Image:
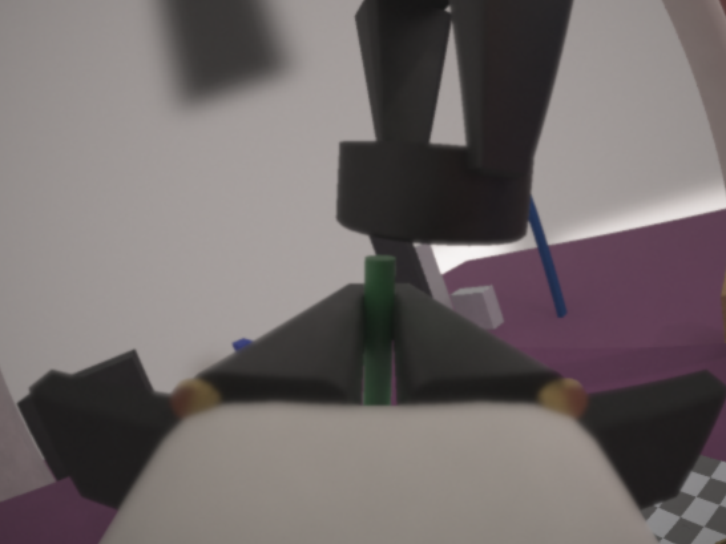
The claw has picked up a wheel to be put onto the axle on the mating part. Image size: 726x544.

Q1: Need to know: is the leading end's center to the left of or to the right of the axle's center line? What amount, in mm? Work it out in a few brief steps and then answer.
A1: Leading end at (431, 225), axle at (380, 257)
Gap along the axis ≈ 6.2 mm
Pushed straight on, it lands at (430, 255)
Its miss has a component of 50.0 px to the right
Scale that way ≈ 4.89 px/mm
Offset = 50.0 / 4.89 = 10.2 mm
Final answer: Right, 10.2 mm
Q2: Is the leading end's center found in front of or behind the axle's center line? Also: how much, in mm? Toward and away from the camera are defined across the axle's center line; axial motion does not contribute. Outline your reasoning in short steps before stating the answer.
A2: Leading end at (431, 225), axle at (380, 257)
Gap along the axis ≈ 6.2 mm
Pushed straight on, it lands at (430, 255)
Its miss has a component of 3.9 px away from the viewer
Scale that way ≈ 0.88 px/mm
Offset = 3.9 / 0.88 = 4.4 mm
Final answer: Behind, 4.4 mm
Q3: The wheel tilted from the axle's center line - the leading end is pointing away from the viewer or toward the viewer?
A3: Away
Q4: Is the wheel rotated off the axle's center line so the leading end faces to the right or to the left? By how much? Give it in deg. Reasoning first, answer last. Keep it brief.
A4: Leading end at (431, 225)
10 mm back along its center line: (434, 177)
If it were straight, that would be at (432, 177)
The difference has a component of 1.9 px to the right
At about 4.85 px/mm, that's 1.9 / 4.85 = 0.4 mm
Its tail end leans asin(0.4 / 10) = 2° that way, so its leading end points to the left
Final answer: Left, 2°
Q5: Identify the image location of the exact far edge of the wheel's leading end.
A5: (427, 213)
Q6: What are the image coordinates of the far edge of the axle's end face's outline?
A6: (381, 255)
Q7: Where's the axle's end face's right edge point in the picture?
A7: (395, 258)
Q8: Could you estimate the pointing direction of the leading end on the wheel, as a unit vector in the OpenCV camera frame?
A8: [-0.06, 0.98, 0.19]
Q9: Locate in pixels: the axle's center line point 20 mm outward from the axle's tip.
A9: (382, 156)
